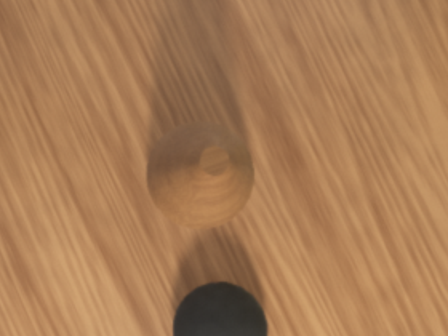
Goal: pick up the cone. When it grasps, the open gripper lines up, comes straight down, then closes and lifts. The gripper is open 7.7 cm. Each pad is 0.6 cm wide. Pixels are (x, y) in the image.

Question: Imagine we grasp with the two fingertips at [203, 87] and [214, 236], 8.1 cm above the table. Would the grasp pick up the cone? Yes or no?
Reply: Yes
